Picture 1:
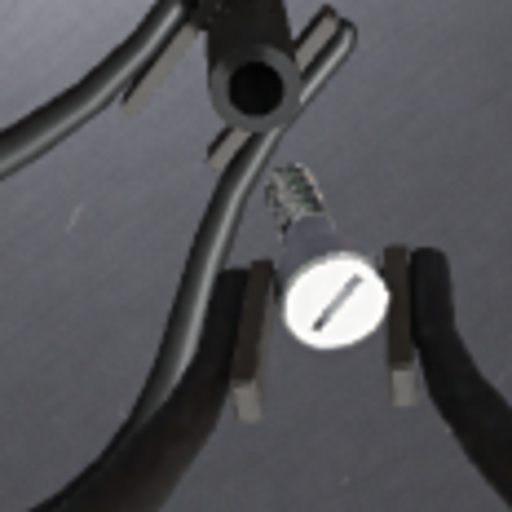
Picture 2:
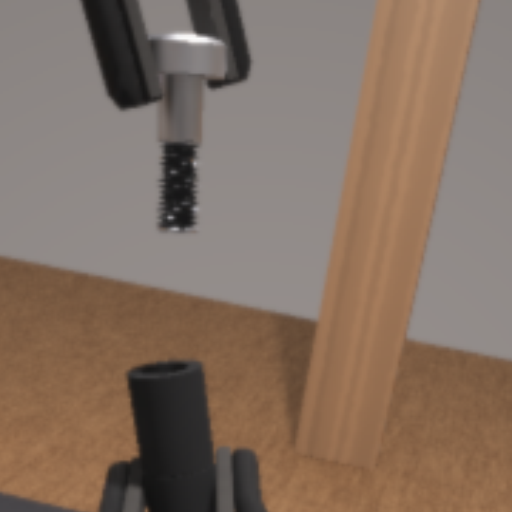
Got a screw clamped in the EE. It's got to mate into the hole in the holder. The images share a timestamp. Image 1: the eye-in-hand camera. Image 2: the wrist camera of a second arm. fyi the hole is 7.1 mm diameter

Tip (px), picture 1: [289, 186]
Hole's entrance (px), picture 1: [255, 89]
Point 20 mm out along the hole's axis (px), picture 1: [265, 158]
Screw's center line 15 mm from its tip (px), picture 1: [318, 258]
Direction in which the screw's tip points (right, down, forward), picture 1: [-0.28, -0.60, 0.75]
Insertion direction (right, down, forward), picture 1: [-0.15, -0.54, 0.82]
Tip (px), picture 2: [177, 231]
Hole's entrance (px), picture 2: [164, 368]
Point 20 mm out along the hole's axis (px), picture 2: [144, 225]
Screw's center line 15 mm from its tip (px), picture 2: [180, 112]
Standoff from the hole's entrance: 19 mm
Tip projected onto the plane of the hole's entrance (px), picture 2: [195, 367]
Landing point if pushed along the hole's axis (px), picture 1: [277, 120]
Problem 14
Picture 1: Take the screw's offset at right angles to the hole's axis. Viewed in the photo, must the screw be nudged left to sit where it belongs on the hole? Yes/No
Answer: Yes
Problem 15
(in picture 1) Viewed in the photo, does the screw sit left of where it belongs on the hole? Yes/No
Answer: No
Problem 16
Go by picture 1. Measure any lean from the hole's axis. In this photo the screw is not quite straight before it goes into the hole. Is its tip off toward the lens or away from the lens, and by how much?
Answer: Toward the lens, 6.0°
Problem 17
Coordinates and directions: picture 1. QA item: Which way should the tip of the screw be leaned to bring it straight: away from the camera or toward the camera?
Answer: The tip should be leaned 6.0° away from the camera.
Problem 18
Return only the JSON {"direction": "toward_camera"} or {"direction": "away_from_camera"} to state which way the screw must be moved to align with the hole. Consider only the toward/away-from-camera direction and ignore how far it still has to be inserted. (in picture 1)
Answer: {"direction": "toward_camera"}
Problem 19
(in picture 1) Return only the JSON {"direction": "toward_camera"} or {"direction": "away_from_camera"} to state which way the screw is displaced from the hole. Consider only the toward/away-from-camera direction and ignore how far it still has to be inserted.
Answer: {"direction": "away_from_camera"}
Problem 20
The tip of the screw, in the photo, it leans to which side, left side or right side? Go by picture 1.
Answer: left
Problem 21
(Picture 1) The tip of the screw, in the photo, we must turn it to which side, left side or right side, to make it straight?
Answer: right
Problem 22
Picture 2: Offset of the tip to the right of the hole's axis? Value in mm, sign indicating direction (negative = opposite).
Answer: 4
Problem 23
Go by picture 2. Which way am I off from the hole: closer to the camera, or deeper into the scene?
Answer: Closer to the camera.
